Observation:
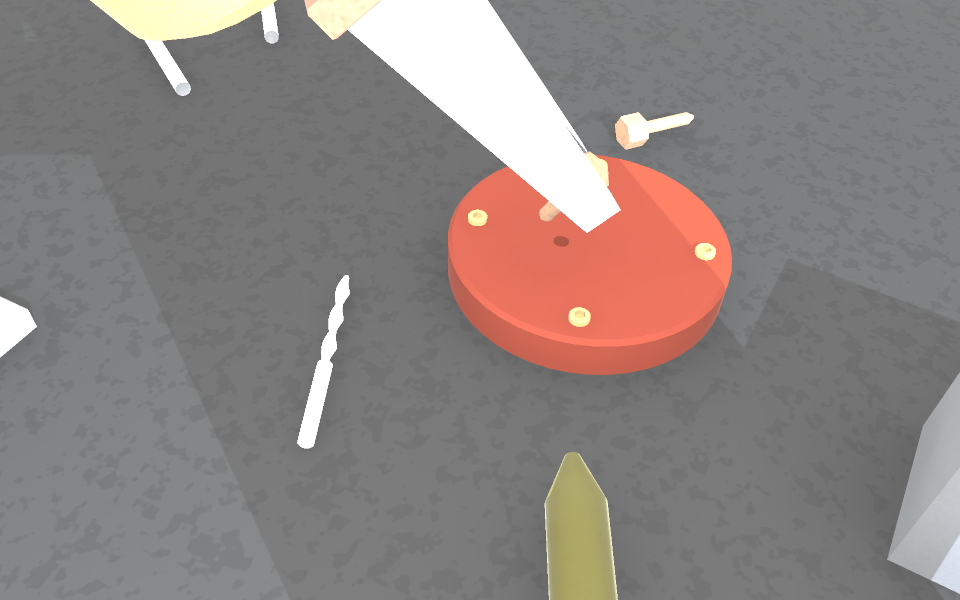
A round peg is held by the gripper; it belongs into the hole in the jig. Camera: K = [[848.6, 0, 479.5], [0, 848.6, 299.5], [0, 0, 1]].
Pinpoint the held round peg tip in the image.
[542, 218]

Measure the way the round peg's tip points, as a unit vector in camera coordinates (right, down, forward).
[-0.37, 0.33, 0.87]

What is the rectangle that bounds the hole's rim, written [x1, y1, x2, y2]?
[553, 235, 569, 246]

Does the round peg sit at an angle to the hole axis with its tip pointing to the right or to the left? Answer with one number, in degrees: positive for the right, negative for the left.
-23

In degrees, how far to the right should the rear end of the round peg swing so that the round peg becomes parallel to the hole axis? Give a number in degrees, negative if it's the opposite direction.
-23

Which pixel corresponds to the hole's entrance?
[561, 241]

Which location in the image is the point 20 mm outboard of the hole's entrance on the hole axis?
[568, 184]

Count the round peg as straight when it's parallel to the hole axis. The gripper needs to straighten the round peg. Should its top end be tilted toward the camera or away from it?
away

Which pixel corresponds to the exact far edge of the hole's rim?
[561, 236]

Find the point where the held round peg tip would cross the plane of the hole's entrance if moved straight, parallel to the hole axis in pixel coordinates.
[540, 238]

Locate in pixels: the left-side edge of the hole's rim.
[553, 240]

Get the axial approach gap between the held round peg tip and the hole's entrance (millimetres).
7.4

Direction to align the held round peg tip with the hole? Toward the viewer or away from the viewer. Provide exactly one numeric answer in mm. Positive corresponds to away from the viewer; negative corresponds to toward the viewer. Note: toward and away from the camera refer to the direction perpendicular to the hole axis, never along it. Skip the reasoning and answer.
-0.3

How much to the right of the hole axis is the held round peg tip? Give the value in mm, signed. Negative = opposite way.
-6.0

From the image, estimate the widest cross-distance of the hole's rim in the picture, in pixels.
16

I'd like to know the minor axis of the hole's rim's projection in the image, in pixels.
10
